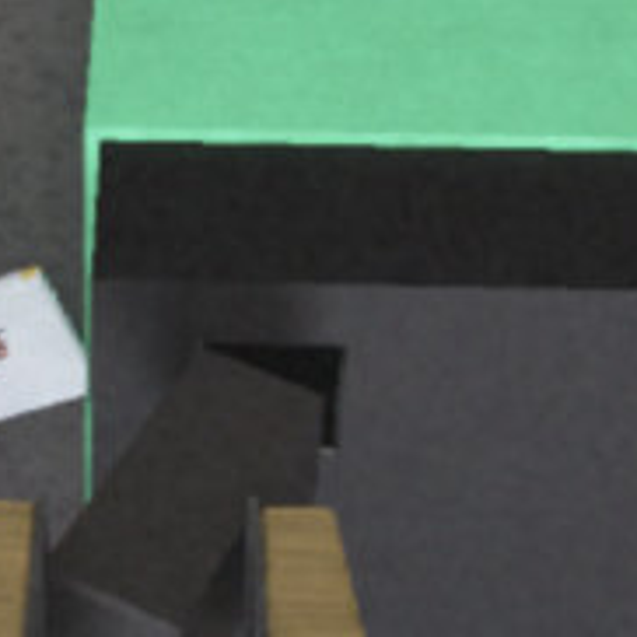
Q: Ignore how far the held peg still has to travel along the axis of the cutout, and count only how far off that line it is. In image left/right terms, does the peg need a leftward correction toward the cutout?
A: No

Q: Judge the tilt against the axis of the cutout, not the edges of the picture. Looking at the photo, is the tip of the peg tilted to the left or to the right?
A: To the right.

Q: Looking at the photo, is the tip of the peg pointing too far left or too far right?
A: It's pointing too far right.

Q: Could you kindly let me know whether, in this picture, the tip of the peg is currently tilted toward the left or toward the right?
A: The tip is tilted toward the right.

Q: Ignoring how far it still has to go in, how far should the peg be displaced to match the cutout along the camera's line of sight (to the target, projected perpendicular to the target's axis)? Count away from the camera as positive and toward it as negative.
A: +1 mm

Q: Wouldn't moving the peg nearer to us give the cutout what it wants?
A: No

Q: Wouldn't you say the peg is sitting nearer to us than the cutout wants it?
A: Yes
